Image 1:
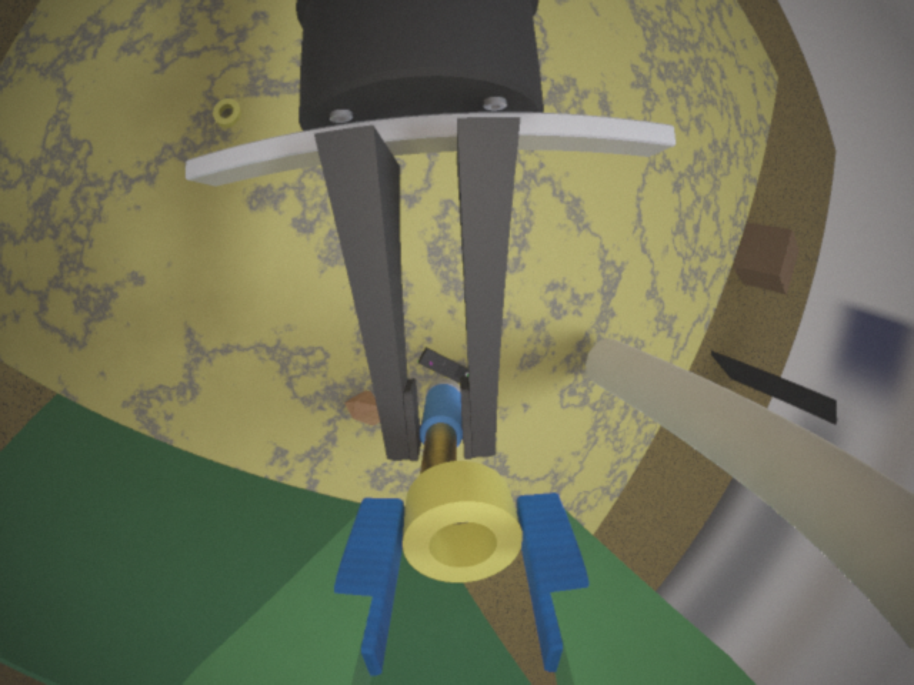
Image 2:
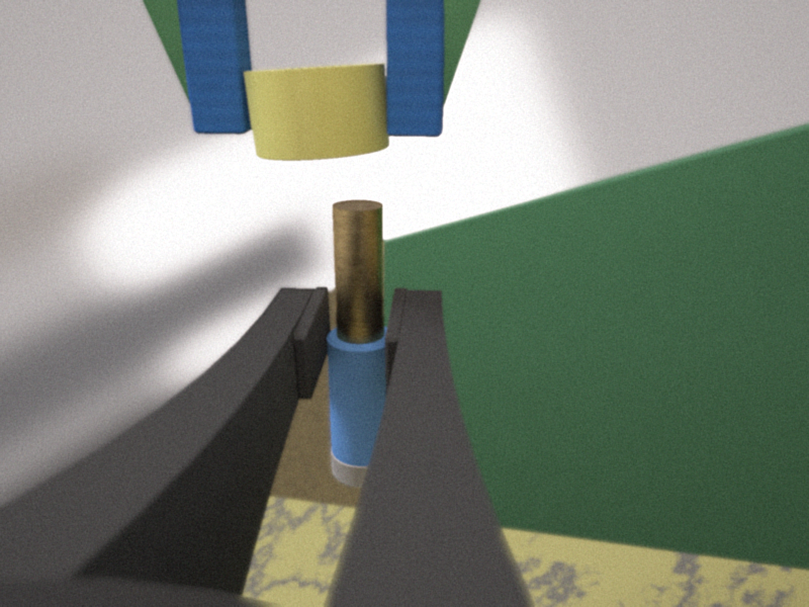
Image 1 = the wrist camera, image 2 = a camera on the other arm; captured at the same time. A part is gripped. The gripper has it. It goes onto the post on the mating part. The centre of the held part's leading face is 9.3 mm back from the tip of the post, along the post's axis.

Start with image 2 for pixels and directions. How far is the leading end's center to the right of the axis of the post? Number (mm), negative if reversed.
-5.3
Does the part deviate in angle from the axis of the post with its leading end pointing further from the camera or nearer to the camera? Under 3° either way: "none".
none
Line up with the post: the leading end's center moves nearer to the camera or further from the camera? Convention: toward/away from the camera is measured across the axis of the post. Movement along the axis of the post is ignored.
further
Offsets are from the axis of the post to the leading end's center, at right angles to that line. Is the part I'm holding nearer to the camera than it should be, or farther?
It's nearer than it should be.
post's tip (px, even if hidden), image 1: (437, 486)
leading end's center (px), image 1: (458, 502)
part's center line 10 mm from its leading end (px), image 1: (462, 535)
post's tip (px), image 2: (357, 204)
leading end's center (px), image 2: (323, 150)
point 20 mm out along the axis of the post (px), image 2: (354, 80)
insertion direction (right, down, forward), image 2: [0.00, 0.93, 0.37]
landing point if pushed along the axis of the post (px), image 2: (326, 207)
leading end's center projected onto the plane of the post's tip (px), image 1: (458, 477)
